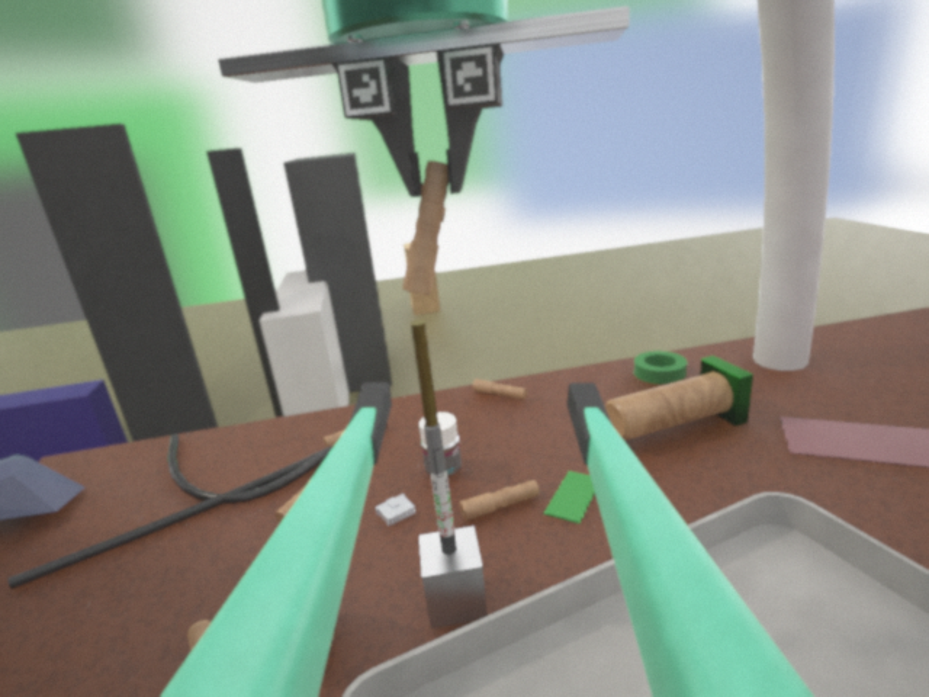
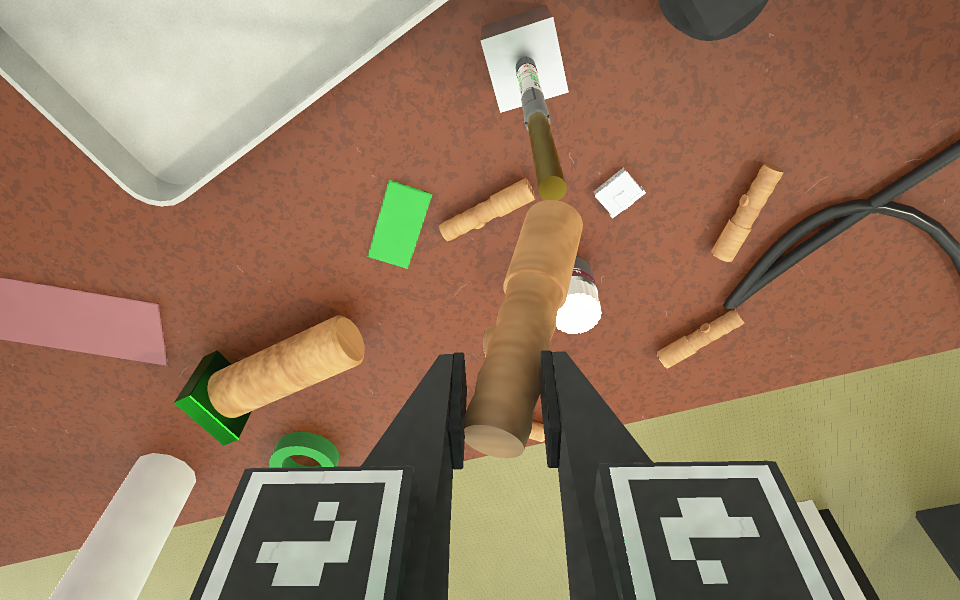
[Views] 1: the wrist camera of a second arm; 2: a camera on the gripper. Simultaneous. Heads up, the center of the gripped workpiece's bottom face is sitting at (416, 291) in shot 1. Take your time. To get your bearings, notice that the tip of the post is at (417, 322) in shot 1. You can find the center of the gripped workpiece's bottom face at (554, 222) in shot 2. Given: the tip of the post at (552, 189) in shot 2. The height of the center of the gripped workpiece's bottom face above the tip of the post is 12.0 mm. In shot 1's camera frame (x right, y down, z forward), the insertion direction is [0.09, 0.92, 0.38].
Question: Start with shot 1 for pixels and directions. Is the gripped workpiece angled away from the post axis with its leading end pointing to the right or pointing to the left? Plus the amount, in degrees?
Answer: left, 18 deg
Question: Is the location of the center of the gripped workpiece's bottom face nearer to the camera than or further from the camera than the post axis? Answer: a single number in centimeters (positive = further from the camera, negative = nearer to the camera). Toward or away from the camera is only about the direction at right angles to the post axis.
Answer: 0.14
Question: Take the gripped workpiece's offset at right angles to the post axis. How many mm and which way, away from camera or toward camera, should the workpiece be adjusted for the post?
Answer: 1.4 mm toward the camera.
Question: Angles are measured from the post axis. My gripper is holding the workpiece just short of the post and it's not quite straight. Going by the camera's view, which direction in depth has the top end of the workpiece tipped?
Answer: Away from the camera
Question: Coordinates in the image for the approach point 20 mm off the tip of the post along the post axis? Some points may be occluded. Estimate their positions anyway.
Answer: (411, 273)
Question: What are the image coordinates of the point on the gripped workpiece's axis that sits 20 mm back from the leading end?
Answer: (425, 240)
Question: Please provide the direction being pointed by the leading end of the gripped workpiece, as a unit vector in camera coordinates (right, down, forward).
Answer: [-0.19, 0.97, 0.17]
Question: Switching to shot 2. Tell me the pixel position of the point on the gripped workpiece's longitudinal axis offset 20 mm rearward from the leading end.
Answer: (533, 296)
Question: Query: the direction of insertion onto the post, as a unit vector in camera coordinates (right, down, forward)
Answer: [0.02, -0.57, 0.82]
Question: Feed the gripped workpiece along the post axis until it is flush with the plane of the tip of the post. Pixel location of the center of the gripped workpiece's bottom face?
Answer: (549, 196)
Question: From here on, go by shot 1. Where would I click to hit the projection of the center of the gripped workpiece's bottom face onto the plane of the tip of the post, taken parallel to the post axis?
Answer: (420, 321)
